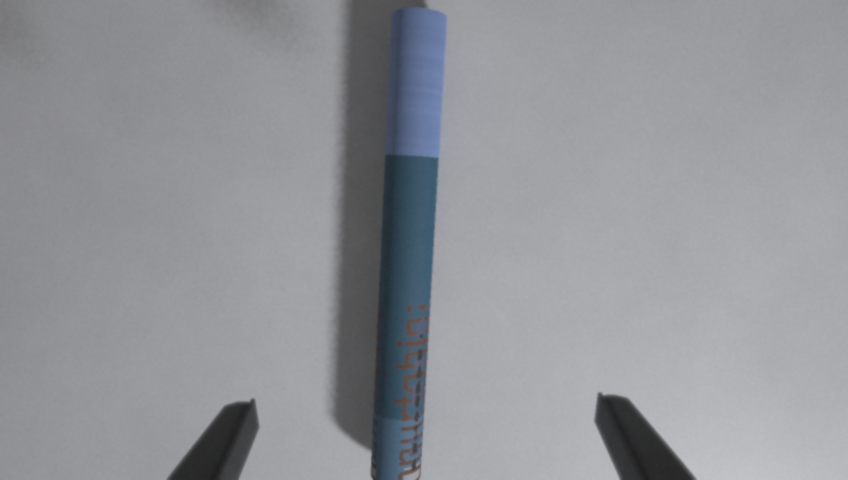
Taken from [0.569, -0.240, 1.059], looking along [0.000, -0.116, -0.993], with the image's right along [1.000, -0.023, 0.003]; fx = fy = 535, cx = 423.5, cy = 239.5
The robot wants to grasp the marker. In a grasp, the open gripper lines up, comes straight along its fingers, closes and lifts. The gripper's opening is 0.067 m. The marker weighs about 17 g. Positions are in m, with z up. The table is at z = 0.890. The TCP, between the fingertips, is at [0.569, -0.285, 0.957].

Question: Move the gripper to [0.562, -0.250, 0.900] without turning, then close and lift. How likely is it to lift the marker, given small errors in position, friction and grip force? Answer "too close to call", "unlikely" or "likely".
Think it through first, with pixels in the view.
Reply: Open fingertips: [287, 214] and [512, 210]
Their height above the table: 0.010 m
Way in: clear.
The fingers overlap it by 0.007 m from their tips.
Width at the pads: 0.015 m
Once gripped, the pads press on it about 15° from head-on.
Weight: about 17 g
Center of mass: [406, 255]
The pads can hold that.
Answer: likely

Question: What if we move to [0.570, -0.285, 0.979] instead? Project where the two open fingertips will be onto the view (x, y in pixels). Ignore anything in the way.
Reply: [221, 470] and [642, 463]

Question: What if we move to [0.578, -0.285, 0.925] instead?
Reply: [330, 357] and [590, 352]
